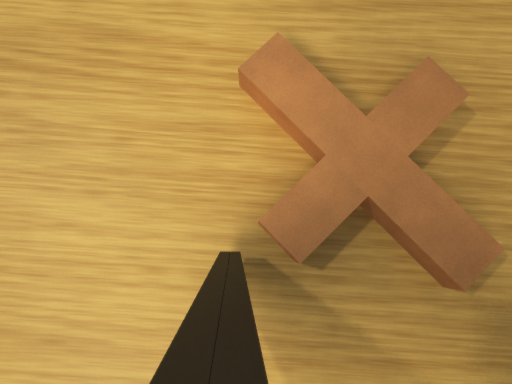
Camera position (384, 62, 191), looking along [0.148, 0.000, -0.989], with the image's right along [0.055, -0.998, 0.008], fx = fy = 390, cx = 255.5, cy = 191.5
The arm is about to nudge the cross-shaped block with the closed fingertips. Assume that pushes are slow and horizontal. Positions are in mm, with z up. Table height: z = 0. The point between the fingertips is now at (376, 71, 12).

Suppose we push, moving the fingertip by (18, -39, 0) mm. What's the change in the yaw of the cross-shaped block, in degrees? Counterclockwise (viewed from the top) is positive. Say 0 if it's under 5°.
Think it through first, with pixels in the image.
The push goes from (230, 265) to (319, 231).
In the image, it goes mostly right.
The center of mass is at (361, 160).
The push's line passes below the center of mass.
Pushing right, below the center of mass, turns it counterclockwise.
Answer: 10
